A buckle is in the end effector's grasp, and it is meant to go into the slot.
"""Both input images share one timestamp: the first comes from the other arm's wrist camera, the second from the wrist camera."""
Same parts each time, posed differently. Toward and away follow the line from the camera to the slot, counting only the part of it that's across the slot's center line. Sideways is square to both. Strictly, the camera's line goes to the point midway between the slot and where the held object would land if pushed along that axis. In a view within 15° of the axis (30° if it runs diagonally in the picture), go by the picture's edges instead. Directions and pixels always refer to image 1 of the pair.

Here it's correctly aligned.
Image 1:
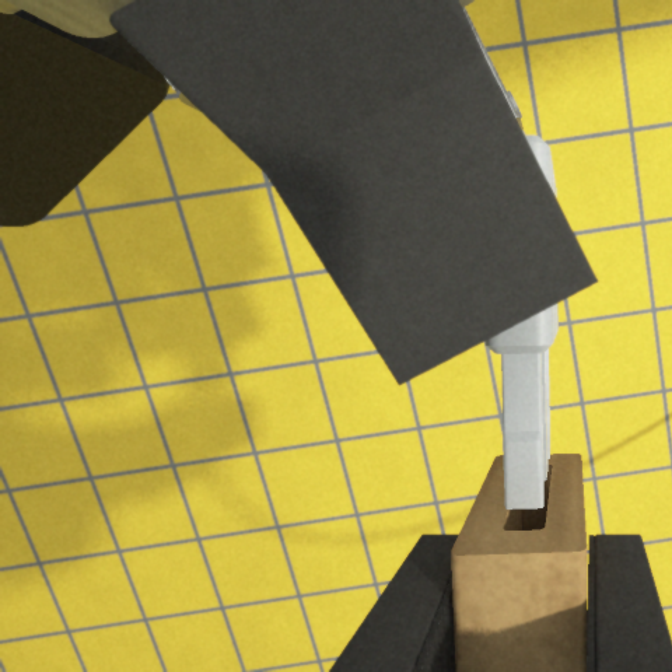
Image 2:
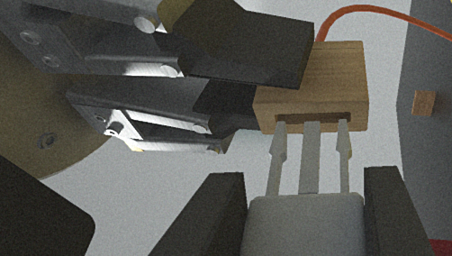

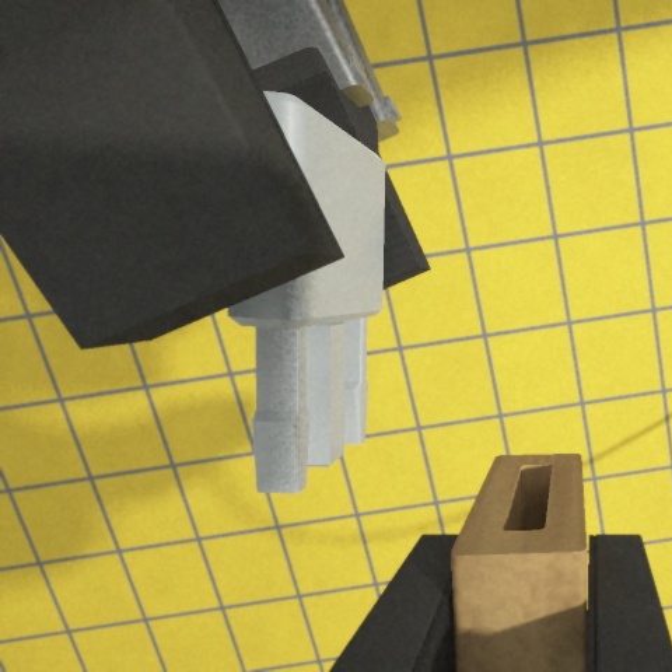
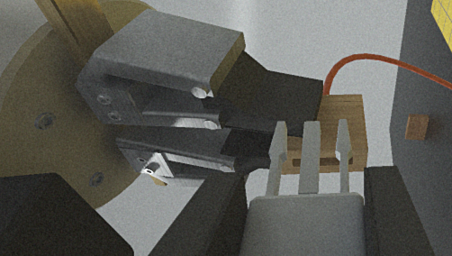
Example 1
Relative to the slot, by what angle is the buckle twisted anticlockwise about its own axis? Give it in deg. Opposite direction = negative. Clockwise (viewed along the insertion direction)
1.3

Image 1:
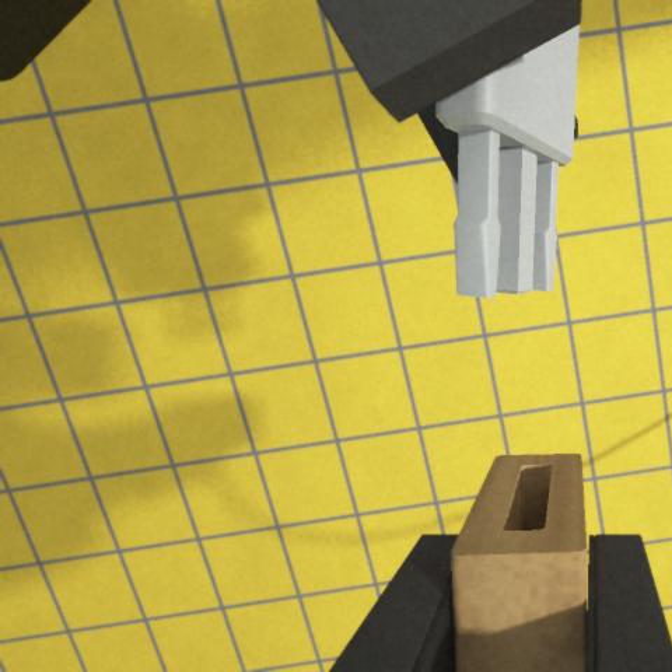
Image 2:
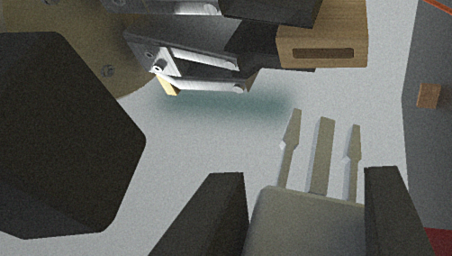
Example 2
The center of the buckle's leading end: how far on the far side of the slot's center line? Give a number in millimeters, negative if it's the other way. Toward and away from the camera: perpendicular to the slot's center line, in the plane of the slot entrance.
2.6
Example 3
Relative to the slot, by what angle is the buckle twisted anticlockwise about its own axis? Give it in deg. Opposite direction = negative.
-22.7

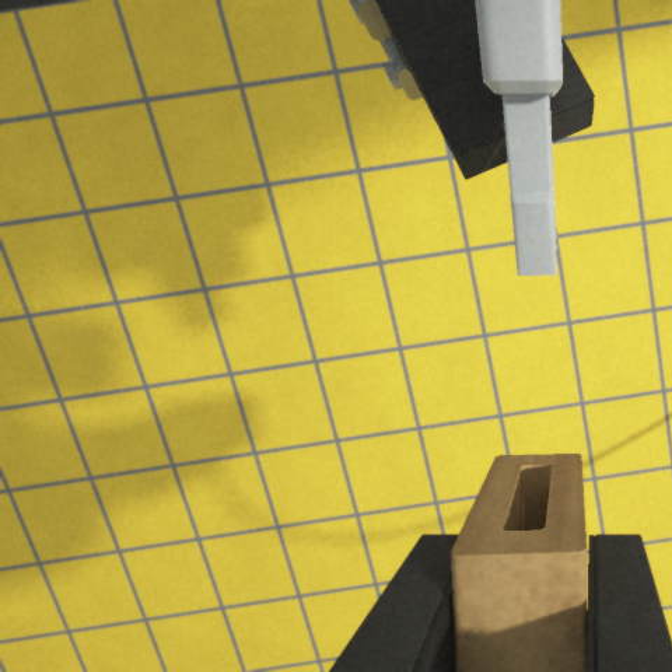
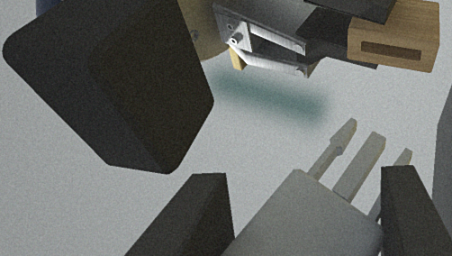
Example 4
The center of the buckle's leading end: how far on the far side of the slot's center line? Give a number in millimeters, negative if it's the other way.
0.8
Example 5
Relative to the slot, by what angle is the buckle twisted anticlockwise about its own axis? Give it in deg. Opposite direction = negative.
1.5

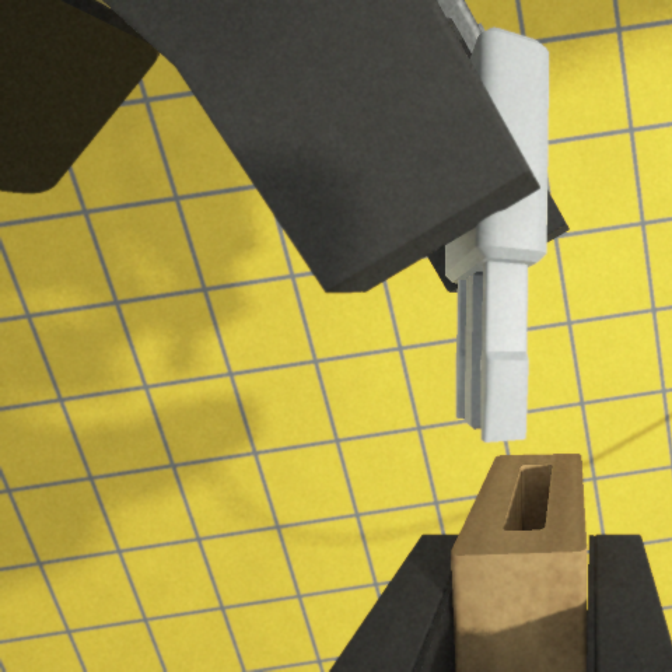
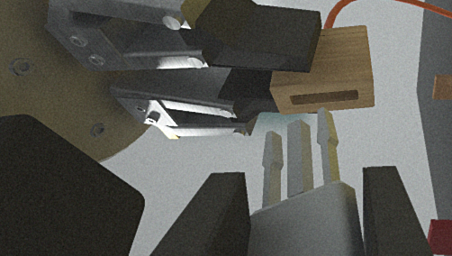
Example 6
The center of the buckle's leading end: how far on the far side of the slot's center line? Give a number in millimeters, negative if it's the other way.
-5.3
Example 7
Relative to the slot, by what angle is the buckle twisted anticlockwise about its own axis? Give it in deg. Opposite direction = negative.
23.1
